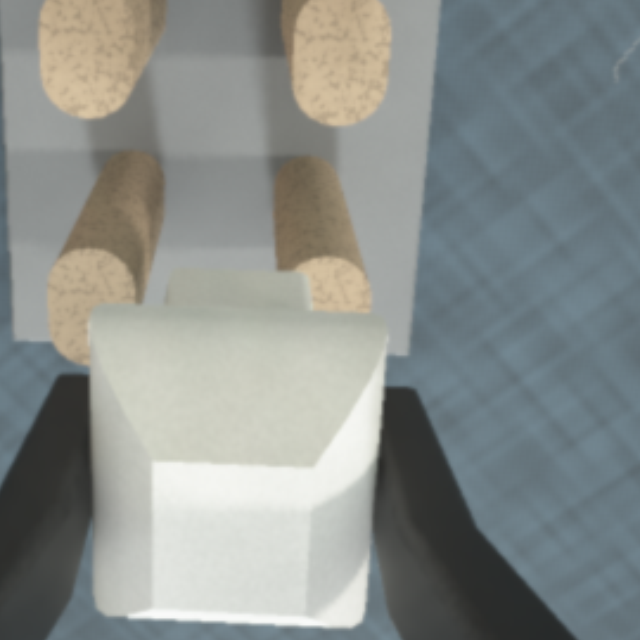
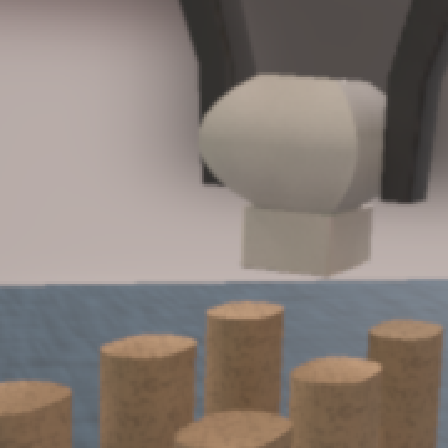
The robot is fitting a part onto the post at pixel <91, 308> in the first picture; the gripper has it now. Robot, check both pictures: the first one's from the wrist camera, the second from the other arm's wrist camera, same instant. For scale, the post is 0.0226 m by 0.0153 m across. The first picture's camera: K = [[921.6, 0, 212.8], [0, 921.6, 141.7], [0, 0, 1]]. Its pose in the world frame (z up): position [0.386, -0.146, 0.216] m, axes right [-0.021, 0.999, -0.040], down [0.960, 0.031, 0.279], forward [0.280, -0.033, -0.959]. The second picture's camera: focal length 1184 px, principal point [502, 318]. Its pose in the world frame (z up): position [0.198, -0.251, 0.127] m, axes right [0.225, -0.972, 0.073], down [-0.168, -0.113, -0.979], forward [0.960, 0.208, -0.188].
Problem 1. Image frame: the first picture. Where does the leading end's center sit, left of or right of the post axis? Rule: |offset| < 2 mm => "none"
Right
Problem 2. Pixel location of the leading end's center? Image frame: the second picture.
[307, 264]
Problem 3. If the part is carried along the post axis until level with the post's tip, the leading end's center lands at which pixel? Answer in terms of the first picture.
[237, 316]
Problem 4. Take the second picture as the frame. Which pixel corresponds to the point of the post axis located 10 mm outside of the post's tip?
[409, 287]
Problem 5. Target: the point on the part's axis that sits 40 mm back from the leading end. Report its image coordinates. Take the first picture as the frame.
[231, 520]
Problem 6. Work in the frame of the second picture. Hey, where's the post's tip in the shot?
[406, 329]
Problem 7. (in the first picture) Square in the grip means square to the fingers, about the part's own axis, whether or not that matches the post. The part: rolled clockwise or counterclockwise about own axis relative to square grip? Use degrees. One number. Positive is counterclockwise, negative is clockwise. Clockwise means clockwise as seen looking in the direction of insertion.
0
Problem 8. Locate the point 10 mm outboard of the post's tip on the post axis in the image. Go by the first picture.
[81, 336]
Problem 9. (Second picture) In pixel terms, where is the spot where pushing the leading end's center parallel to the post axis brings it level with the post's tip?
[305, 316]
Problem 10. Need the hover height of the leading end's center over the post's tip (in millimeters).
12.6 mm
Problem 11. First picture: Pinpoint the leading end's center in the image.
[236, 352]
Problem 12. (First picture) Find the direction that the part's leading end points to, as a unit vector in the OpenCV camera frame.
[0.04, -0.28, 0.96]
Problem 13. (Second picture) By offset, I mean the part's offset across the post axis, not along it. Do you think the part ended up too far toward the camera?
No
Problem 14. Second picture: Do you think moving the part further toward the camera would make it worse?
No
